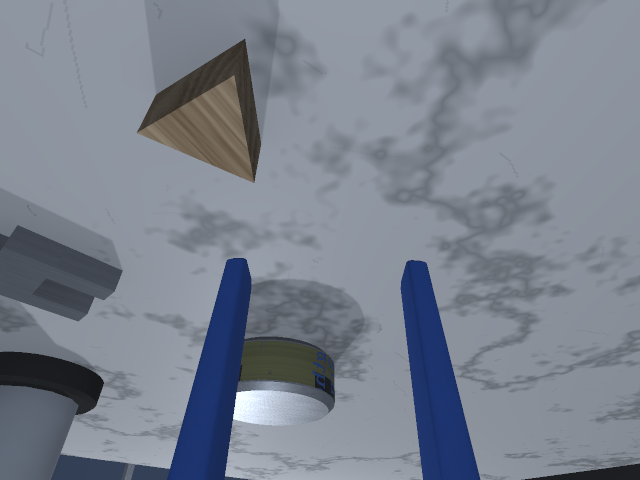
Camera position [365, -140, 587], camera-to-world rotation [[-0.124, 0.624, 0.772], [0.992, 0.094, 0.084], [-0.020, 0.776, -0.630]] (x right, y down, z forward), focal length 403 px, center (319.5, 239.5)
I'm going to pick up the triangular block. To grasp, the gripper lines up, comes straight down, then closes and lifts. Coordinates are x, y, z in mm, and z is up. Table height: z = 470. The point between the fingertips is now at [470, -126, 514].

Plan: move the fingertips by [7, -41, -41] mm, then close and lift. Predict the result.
The fingers miss it, and close on air.

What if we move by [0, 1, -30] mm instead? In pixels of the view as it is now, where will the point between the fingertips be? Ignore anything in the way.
[330, 204]
